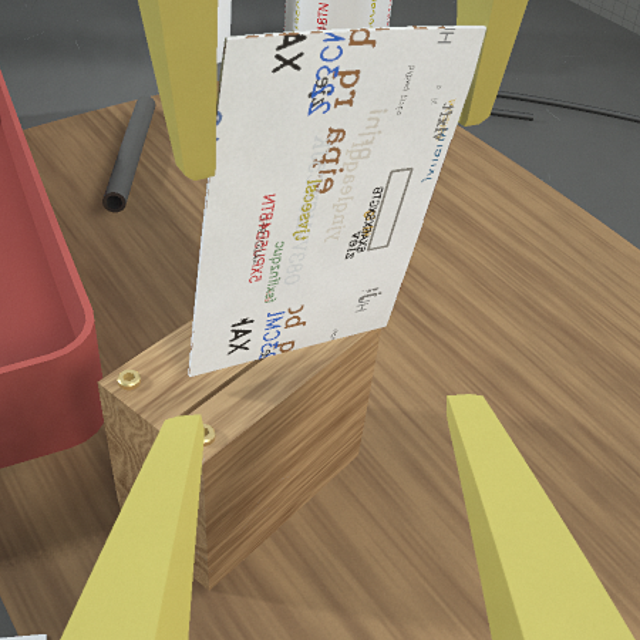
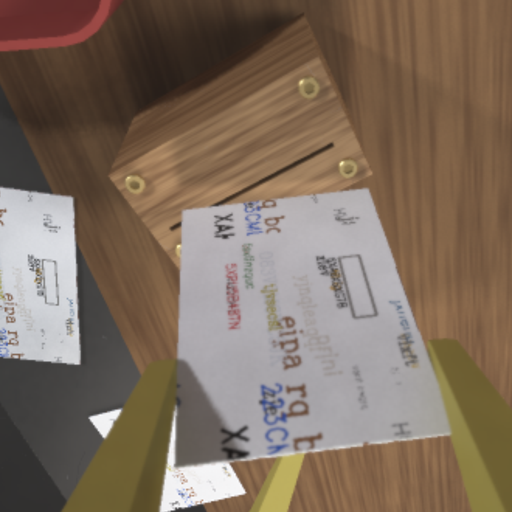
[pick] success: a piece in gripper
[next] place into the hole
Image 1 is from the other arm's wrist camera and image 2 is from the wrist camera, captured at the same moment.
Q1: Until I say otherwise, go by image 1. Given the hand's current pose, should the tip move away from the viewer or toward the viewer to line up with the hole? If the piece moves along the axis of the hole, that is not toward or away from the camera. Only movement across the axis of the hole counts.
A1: Toward
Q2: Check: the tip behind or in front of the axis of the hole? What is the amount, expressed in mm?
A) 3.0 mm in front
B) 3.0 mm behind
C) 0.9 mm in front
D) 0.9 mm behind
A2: D
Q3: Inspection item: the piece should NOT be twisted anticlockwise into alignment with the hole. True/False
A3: False
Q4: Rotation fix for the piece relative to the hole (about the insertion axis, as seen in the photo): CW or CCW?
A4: CCW
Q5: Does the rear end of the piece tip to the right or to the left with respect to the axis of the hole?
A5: Right
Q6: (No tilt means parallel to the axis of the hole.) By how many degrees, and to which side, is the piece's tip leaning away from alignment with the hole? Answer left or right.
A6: 6 degrees, left
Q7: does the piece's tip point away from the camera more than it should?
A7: yes
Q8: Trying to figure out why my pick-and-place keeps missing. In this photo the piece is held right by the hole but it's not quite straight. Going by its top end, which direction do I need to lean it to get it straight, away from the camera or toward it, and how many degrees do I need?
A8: Away from the camera, 5°
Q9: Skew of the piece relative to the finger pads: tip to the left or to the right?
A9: Left
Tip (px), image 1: [292, 349]
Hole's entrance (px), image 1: [259, 359]
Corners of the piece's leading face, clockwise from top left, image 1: [193, 373], [379, 325], [381, 327], [195, 376]
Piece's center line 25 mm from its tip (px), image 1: [309, 275]
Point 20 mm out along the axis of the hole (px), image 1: [261, 296]
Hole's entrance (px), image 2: [248, 188]
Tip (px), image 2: [275, 200]
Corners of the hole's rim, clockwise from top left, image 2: [171, 226], [329, 143], [331, 148], [174, 230]
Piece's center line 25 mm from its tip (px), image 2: [284, 253]
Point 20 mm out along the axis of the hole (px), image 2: [248, 221]
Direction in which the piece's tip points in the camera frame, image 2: [-0.10, -0.71, 0.69]
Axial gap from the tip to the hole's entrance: 3.2 mm
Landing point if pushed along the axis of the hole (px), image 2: [275, 195]
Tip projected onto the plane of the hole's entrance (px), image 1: [291, 358]
